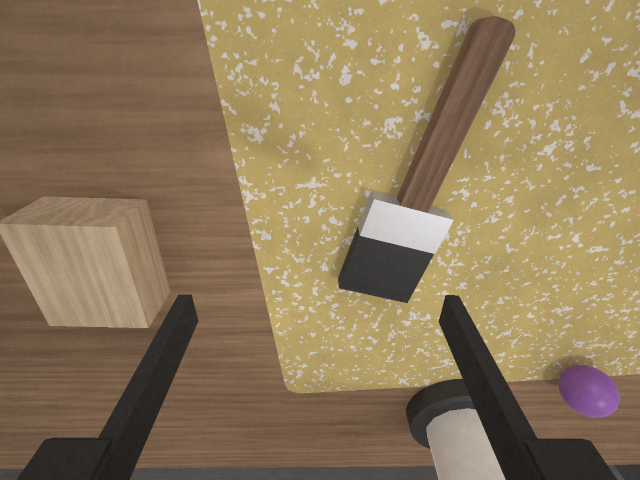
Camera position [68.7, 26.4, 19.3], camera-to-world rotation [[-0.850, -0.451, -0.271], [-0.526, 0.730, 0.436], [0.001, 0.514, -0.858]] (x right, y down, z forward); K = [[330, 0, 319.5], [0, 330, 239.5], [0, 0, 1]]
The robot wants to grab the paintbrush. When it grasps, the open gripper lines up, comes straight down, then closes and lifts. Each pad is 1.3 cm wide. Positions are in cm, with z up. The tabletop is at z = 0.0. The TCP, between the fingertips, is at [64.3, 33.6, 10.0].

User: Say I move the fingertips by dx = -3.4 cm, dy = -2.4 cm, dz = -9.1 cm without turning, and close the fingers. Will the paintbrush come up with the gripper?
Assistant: Yes.

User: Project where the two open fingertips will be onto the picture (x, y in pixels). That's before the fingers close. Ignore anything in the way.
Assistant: [311, 200] and [462, 201]

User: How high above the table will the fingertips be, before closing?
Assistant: 0.9 cm

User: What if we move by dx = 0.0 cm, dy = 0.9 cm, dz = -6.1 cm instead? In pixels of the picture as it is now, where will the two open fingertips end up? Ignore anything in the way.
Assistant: [225, 241] and [394, 242]

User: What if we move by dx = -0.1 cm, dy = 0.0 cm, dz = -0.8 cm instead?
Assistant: [204, 294] and [436, 294]
